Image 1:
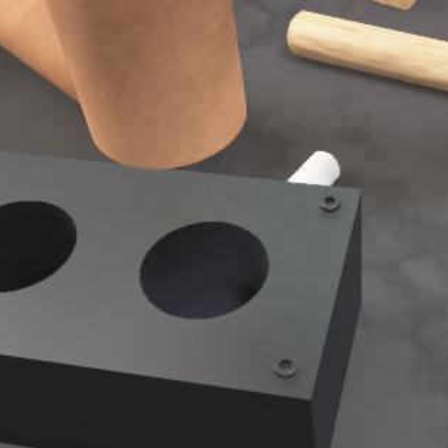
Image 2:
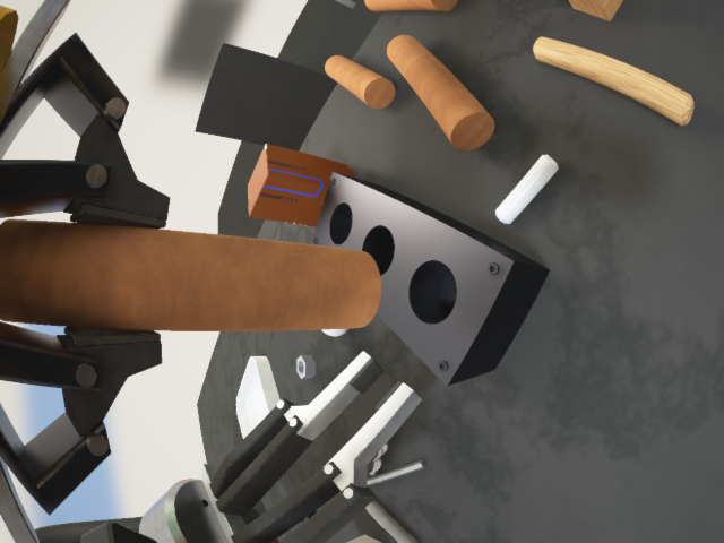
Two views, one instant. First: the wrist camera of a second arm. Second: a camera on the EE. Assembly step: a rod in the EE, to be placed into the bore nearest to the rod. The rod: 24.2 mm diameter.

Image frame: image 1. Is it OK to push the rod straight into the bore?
Yes. It's lined up and straight, so guide it straight in.
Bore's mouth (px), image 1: (204, 268)
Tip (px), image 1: (168, 116)
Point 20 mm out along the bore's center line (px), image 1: (185, 189)
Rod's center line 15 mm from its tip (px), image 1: (147, 28)
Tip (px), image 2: (356, 289)
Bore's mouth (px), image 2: (431, 292)
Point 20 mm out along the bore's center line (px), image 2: (392, 290)
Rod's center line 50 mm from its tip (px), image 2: (188, 281)
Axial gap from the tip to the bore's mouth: 35.2 mm
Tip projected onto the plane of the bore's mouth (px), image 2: (431, 292)
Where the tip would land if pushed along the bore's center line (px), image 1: (204, 267)
